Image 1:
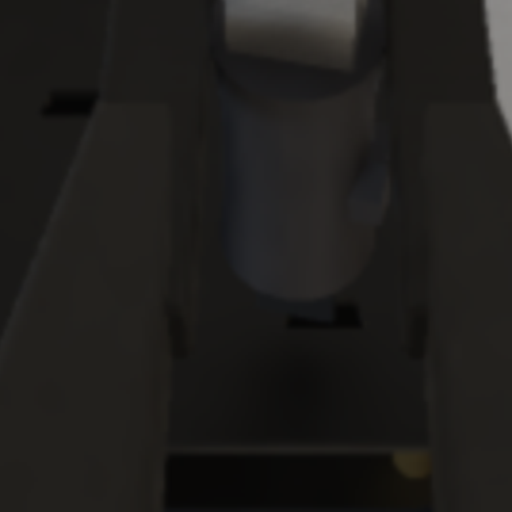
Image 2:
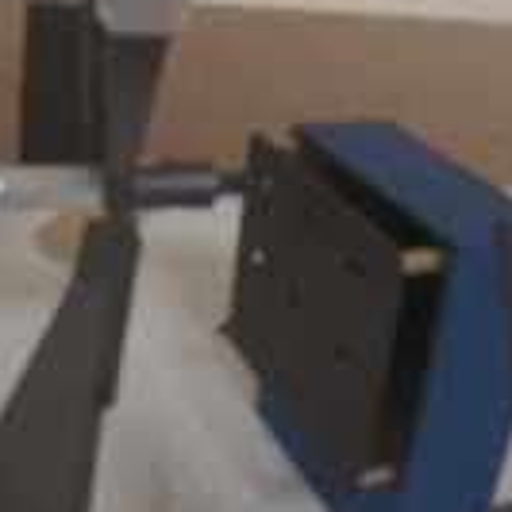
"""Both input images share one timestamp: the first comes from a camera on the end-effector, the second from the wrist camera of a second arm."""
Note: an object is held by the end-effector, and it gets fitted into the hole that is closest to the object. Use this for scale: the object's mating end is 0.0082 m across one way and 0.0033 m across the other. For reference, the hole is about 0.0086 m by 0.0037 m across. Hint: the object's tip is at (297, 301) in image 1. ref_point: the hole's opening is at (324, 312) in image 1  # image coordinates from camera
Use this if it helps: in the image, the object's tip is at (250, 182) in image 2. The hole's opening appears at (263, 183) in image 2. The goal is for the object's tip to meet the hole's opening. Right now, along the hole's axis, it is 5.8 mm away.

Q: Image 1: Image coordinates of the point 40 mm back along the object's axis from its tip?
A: (297, 59)

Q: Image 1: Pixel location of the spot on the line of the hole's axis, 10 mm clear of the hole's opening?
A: (325, 261)

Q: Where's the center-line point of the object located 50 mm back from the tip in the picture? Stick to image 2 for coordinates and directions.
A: (90, 187)

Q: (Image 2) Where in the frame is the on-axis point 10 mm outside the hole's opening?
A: (234, 184)

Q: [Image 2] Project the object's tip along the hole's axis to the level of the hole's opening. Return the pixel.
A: (268, 181)

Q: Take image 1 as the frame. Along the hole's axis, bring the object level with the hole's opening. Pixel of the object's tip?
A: (297, 330)

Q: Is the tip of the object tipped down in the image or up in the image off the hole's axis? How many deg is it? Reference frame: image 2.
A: 0 degrees

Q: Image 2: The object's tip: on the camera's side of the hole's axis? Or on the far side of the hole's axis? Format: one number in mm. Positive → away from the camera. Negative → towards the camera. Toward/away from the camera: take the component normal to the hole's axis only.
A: -3

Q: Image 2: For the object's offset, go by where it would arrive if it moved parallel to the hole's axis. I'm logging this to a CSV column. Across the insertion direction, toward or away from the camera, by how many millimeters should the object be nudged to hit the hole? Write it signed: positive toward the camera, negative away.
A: -3

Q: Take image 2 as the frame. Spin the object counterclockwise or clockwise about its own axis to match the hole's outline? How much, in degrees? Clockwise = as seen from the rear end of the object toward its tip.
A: Counterclockwise, 11 degrees
